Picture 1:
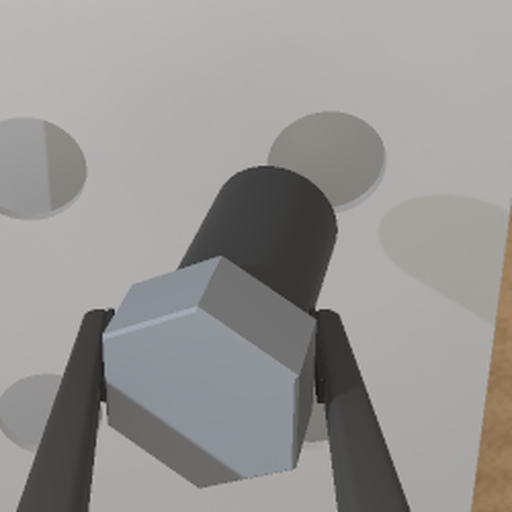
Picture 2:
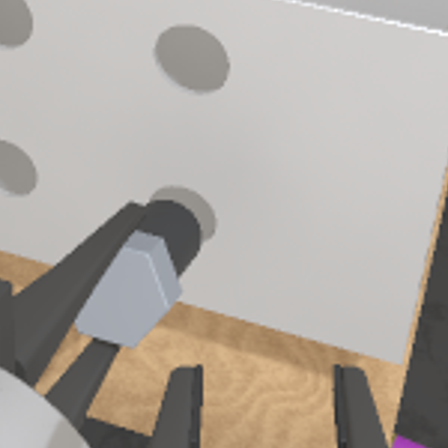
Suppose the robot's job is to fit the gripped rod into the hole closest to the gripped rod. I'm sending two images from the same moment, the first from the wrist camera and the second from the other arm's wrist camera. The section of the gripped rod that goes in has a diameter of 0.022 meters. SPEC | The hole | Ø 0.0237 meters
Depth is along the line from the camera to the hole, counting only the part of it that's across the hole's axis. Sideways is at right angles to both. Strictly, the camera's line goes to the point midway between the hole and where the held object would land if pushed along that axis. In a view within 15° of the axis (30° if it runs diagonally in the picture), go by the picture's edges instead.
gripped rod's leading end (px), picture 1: (274, 221)
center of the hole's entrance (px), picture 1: (326, 164)
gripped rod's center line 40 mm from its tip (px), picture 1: (209, 376)
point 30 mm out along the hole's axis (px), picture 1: (351, 256)
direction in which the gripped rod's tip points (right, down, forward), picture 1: [0.31, -0.36, 0.88]
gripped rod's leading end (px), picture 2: (166, 234)
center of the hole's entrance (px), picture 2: (181, 216)
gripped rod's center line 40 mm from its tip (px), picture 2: (119, 286)
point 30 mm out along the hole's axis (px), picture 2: (147, 275)
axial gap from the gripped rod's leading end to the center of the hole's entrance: 24.2 mm
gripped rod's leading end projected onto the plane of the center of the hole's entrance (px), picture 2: (193, 188)
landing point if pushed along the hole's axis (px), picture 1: (263, 150)

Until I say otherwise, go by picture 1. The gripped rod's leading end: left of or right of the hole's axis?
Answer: left

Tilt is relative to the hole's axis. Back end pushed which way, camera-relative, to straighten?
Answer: Away from the camera.

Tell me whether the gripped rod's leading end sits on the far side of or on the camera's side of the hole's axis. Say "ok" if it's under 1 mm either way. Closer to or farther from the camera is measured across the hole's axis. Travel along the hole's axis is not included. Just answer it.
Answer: camera's side

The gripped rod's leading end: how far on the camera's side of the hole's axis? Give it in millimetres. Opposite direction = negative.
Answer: +5.9

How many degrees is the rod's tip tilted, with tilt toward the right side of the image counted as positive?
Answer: 18°

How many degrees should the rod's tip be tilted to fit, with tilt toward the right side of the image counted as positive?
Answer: -18°
